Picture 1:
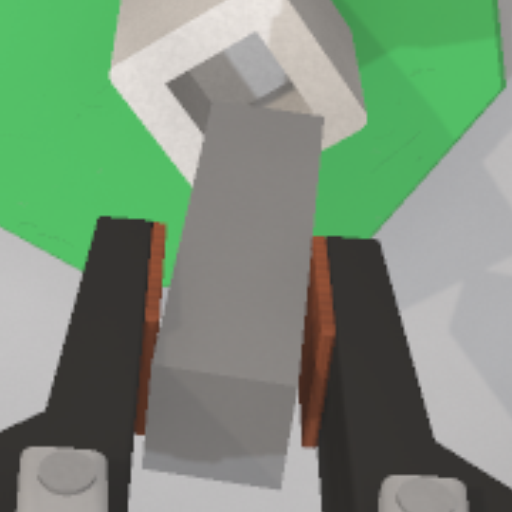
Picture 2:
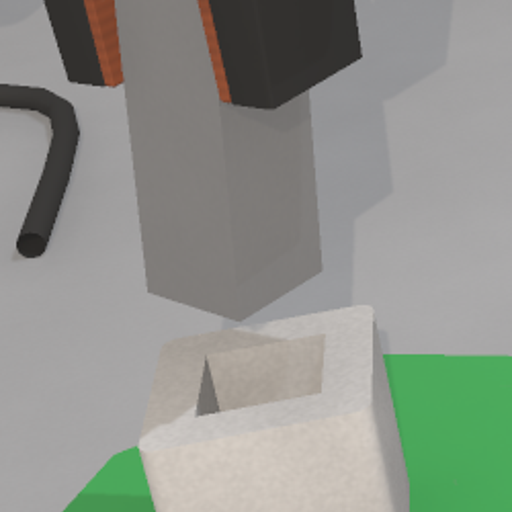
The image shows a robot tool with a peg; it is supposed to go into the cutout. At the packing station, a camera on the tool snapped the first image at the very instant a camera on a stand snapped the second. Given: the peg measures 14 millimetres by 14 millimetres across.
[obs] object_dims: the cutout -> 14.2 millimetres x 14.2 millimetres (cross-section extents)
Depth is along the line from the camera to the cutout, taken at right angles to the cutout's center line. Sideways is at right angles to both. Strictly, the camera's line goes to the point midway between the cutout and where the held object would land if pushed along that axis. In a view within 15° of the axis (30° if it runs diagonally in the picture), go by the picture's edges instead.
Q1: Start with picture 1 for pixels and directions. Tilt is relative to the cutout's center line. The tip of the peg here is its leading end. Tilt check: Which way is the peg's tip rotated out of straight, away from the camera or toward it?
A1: The tip is rotated 3° toward the camera.
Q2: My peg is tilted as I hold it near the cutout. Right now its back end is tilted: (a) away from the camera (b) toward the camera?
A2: a
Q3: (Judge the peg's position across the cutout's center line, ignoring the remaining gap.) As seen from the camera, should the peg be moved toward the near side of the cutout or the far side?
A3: near
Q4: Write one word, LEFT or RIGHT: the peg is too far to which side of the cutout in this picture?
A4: RIGHT
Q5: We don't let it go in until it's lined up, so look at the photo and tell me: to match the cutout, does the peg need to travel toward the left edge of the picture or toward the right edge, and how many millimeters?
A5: Toward the left edge, 2.7 mm
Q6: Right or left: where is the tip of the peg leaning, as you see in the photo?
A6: right
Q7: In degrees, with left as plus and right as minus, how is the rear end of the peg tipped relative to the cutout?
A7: +7°
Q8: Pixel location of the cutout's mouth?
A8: [239, 97]
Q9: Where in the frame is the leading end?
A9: [262, 154]
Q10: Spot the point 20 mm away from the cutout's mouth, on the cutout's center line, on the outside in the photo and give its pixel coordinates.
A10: [241, 178]
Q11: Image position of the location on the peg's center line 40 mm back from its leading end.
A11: [226, 372]
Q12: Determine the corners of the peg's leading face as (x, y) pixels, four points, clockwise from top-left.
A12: [212, 100], [324, 116], [309, 207], [202, 191]
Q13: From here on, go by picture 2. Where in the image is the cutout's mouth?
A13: [262, 373]
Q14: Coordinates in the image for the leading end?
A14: [236, 281]
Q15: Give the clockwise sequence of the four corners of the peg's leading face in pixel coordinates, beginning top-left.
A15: [147, 292], [232, 244], [322, 271], [240, 322]
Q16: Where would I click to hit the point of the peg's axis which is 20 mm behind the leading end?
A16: [221, 125]
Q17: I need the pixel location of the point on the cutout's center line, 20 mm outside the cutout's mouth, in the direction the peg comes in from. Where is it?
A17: [226, 222]
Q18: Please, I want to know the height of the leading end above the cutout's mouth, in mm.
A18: 10.8 mm
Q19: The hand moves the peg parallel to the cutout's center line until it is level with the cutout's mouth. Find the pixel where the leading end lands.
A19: [255, 360]
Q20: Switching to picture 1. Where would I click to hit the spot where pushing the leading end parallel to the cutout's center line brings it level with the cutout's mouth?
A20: [260, 113]
